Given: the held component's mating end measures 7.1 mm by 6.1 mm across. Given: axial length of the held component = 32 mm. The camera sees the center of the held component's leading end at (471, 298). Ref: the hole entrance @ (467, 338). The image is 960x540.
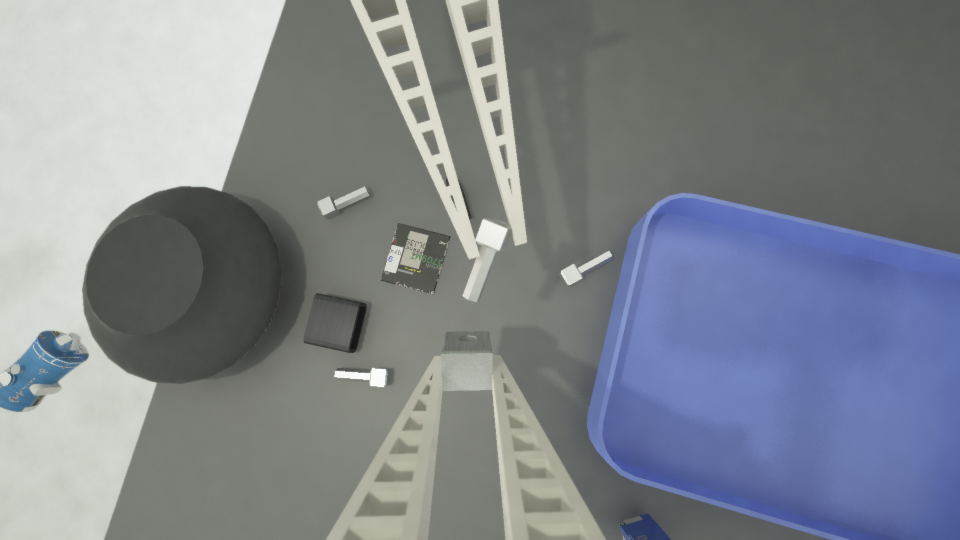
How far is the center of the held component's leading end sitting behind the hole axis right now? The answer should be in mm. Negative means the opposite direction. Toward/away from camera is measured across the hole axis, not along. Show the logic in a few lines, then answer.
Tip at (471, 298), hole at (467, 338)
Gap along the axis ≈ 19.5 mm
Pushed straight in, it lands at (471, 346)
Its miss has a component of 7.9 px toward the viewer
Scale that way ≈ 0.76 px/mm
Offset = 7.9 / 0.76 = 10.4 mm
So: -10.4

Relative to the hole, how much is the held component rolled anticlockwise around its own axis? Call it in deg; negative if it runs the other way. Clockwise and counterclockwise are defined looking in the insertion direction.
-19

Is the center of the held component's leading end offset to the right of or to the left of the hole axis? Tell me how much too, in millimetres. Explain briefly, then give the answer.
Tip at (471, 298), hole at (467, 338)
Gap along the axis ≈ 19.5 mm
Pushed straight in, it lands at (471, 346)
Its miss has a component of 4.4 px to the right
Scale that way ≈ 2.44 px/mm
Offset = 4.4 / 2.44 = 1.8 mm
So: right, 1.8 mm

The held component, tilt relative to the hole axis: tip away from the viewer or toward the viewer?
away

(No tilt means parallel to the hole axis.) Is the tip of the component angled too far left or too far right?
Too far left

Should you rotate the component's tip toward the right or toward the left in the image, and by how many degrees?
Toward the right, 20°

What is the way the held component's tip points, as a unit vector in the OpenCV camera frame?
[-0.34, 0.91, 0.24]

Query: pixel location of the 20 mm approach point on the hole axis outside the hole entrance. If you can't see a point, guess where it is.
(466, 291)

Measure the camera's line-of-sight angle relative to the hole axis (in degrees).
72°

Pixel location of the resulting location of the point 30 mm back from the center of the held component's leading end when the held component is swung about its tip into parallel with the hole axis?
(469, 221)
